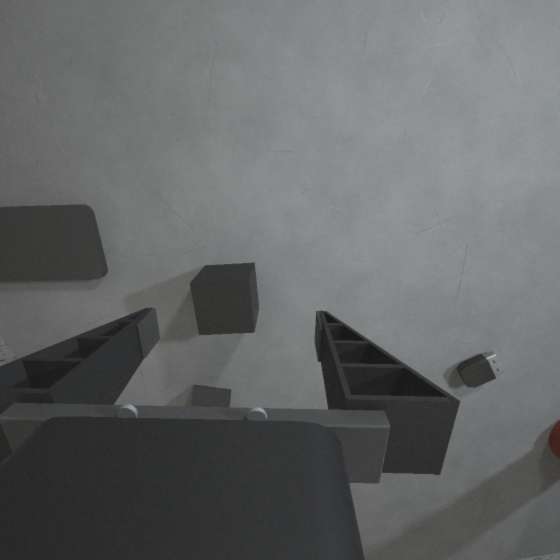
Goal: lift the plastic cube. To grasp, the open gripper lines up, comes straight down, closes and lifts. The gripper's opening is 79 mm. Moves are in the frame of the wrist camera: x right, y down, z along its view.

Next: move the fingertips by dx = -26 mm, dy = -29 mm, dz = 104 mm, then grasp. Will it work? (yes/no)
yes

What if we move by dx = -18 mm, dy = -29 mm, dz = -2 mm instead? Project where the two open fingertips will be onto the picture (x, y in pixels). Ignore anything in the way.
(120, 266) and (279, 268)

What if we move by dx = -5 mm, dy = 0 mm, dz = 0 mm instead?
(147, 323) and (304, 326)

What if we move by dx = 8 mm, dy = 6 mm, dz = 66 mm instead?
(207, 318) and (315, 320)

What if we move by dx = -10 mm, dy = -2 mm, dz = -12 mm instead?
(125, 322) and (295, 325)

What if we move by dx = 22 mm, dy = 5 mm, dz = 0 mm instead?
(202, 333) and (360, 336)

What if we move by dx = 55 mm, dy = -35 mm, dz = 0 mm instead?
(267, 253) and (424, 255)

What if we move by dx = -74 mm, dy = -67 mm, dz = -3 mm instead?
(6, 187) and (165, 189)

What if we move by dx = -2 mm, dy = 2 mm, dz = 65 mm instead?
(192, 312) and (302, 314)
